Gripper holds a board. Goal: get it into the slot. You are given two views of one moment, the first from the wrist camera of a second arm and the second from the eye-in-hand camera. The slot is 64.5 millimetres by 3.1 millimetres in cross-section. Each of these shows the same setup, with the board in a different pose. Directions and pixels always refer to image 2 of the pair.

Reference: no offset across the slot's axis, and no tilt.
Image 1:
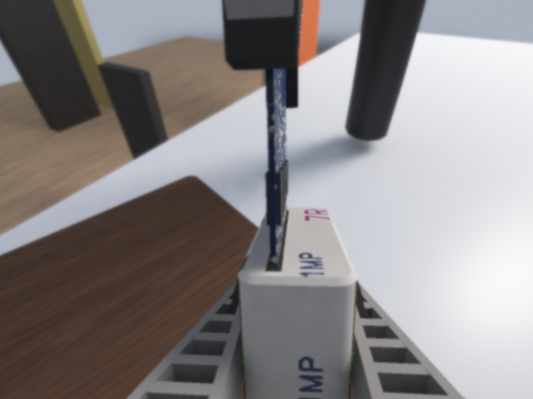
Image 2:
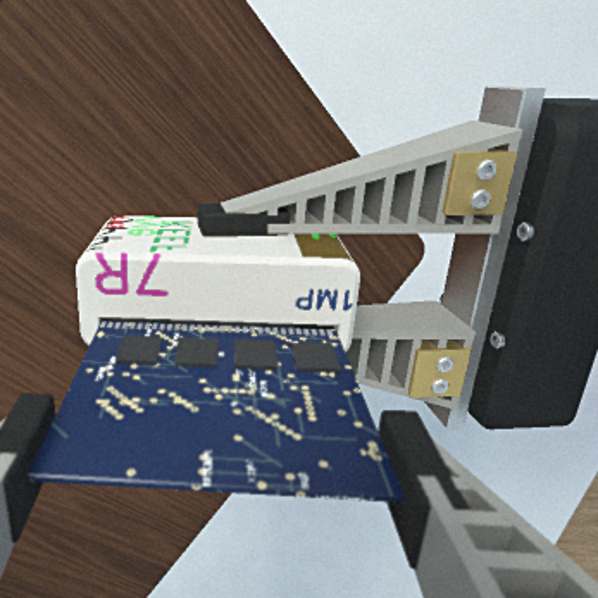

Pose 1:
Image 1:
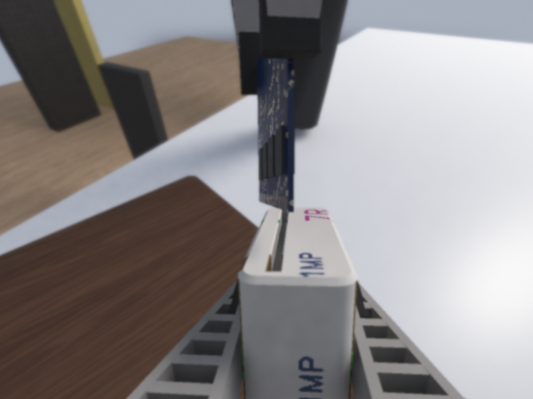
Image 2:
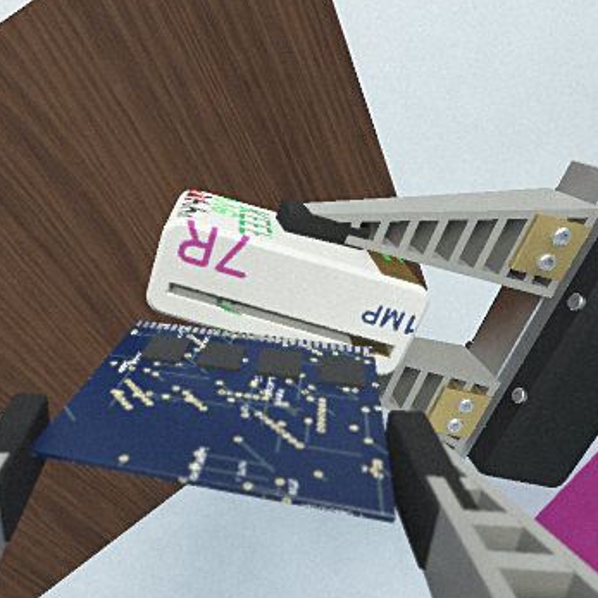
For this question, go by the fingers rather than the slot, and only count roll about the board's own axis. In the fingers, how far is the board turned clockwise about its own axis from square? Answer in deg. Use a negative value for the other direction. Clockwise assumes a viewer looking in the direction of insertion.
0
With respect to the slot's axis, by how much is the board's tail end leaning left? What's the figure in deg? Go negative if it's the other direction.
8
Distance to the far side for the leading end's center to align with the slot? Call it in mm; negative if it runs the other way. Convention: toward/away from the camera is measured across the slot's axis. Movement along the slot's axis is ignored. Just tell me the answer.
-0.7
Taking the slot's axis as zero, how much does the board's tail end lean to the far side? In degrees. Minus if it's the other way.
-3
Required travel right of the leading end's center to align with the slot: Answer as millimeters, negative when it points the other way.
8.5
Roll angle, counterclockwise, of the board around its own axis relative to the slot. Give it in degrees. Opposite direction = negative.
15

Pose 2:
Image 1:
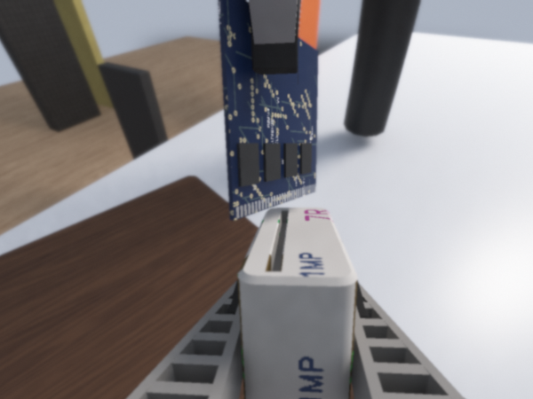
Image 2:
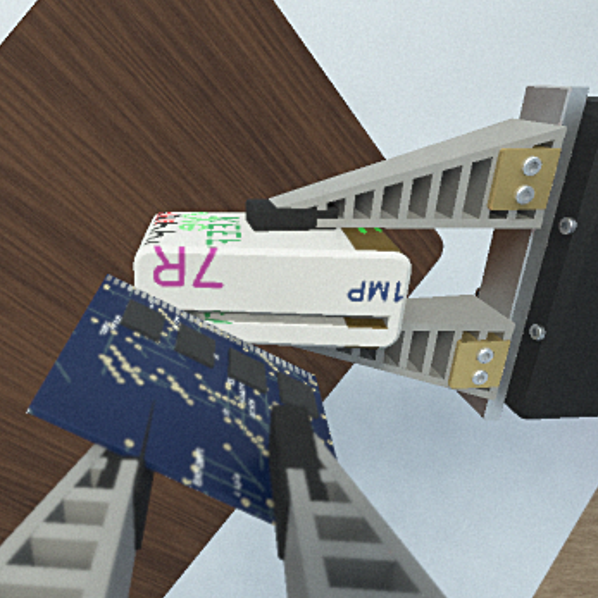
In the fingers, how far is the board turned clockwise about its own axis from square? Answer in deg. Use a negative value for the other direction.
26
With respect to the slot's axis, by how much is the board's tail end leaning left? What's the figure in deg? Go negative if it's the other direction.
1
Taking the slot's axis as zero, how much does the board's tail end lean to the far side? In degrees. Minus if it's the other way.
0
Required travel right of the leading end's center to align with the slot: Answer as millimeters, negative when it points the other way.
15.8
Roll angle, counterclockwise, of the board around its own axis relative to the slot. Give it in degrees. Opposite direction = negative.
-26
